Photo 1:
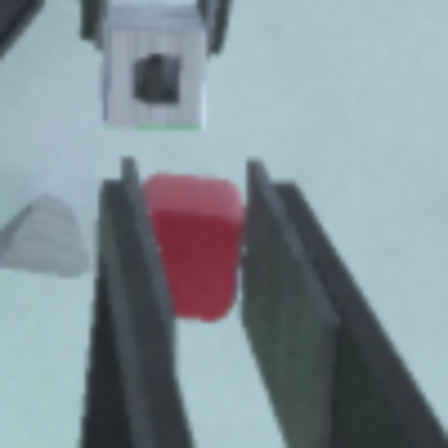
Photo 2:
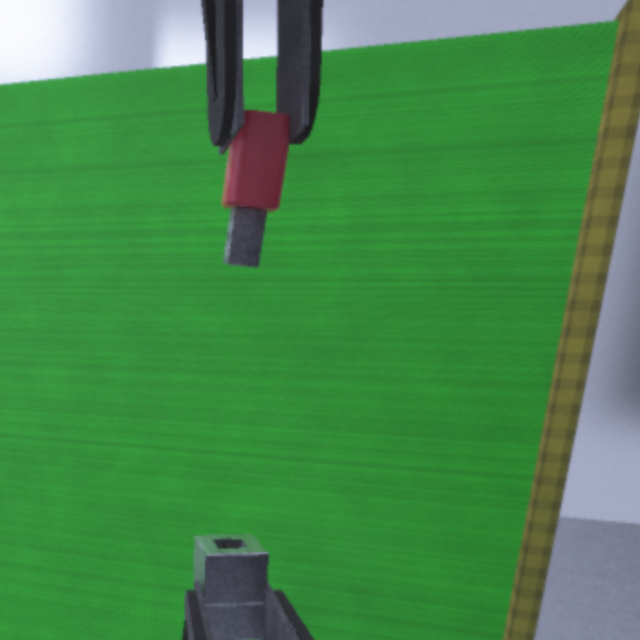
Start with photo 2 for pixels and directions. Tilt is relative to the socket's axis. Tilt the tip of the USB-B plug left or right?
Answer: Right

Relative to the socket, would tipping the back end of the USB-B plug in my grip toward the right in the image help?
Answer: No

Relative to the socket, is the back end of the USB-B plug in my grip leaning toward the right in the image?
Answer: Yes

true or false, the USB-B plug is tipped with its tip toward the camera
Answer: false

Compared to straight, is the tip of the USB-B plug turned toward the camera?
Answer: No
